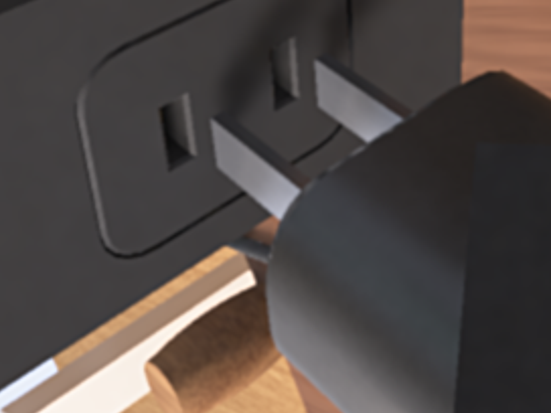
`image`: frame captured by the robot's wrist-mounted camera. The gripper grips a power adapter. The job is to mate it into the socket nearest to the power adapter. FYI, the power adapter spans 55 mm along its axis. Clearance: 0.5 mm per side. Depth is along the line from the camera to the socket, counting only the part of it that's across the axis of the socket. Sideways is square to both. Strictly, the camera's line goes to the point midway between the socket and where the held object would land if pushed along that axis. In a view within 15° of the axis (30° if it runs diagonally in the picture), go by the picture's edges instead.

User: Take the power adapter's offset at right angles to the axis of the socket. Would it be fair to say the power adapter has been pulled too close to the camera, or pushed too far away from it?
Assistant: pushed

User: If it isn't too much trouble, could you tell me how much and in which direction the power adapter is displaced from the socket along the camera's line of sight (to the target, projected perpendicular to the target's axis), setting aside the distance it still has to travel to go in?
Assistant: 3.1 mm away from the camera

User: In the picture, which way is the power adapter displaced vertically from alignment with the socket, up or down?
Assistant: Up
